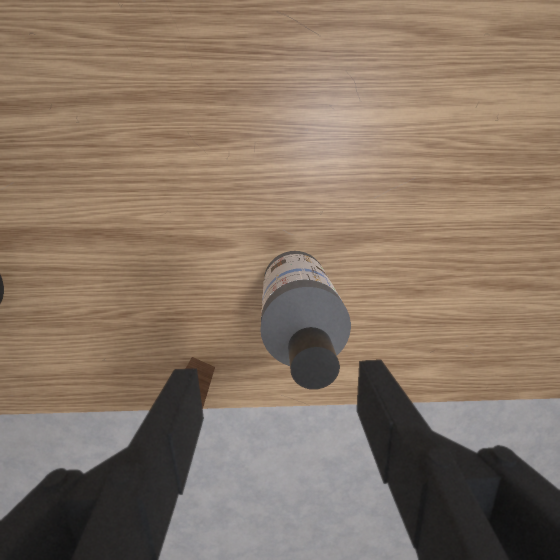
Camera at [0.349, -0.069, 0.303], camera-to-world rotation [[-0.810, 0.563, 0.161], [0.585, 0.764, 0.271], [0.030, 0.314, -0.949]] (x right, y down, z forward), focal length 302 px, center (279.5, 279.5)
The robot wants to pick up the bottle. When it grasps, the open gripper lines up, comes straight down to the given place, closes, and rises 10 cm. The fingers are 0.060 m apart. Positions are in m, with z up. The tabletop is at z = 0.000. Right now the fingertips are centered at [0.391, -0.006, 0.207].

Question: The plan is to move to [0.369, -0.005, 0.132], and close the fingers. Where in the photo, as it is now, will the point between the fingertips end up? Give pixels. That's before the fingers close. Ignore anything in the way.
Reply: [306, 291]

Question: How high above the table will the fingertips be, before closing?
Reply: 0.132 m

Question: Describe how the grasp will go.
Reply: The fingers miss it, and close on air.

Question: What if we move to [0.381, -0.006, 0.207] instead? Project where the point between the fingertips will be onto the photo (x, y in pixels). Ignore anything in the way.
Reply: [300, 376]

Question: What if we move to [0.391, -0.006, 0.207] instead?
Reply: [279, 390]
